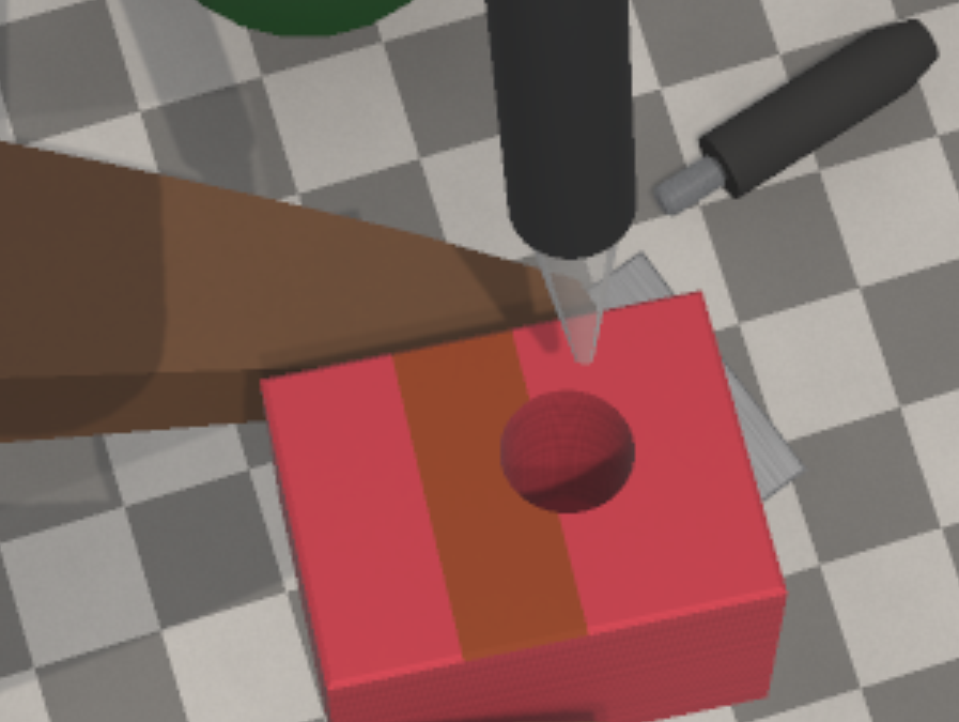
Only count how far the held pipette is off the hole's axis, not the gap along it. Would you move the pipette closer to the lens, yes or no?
Yes
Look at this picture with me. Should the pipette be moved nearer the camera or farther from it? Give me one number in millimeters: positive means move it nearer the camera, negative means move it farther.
+1.7 mm
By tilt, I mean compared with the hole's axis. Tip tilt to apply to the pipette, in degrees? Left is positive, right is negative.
+3°
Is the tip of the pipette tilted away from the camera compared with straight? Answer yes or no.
no
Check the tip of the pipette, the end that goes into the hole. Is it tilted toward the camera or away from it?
Toward the camera
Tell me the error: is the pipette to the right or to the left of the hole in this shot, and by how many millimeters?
To the right, 0.9 millimeters
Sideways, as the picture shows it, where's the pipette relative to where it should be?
Too far right
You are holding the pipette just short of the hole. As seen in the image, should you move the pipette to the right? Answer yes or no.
No
